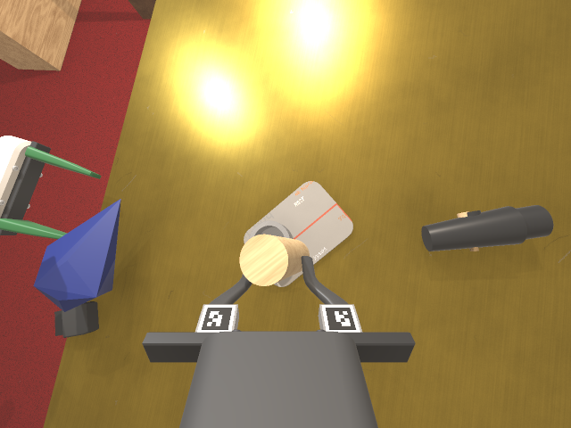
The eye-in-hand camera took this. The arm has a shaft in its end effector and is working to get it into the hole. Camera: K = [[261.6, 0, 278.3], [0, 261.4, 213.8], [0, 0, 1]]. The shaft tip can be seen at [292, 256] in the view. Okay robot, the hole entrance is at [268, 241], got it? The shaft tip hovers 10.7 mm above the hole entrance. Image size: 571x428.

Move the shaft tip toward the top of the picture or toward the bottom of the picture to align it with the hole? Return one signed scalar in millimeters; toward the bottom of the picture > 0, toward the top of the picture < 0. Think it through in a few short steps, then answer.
Leading end at [292, 256], hole at [268, 241]
Gap along the axis ≈ 10.7 mm
Pushed straight in, it lands at [294, 256]
Its miss has a component of 14.3 px toward the bottom of the picture
Scale that way ≈ 1.21 px/mm
Offset = 14.3 / 1.21 = 11.8 mm
Answer: -11.8
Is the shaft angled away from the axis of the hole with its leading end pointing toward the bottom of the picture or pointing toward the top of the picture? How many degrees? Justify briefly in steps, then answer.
Leading end at [292, 256]
50 mm back along its center line: [275, 258]
If it were straight, that would be at [280, 256]
The difference has a component of 1.4 px toward the bottom of the picture
At about 1.7 px/mm, that's 1.4 / 1.7 = 0.8 mm
Its tail end leans asin(0.8 / 50) = 1° that way, so its leading end points toward the top of the picture
Answer: 1 degree up
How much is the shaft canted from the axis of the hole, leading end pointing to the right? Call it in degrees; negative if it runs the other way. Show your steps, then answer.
Leading end at [292, 256]
50 mm back along its center line: [275, 258]
If it were straight, that would be at [280, 256]
The difference has a component of 4.6 px to the left
At about 1.65 px/mm, that's 4.6 / 1.65 = 2.8 mm
Its tail end leans asin(2.8 / 50) = 3° that way, so its leading end points to the right
Answer: 3
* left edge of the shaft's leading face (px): [276, 256]
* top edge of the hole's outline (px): [268, 225]
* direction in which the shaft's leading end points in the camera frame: [0.26, 0.13, 0.96]
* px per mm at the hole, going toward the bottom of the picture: 1.2
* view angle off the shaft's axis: 12 degrees
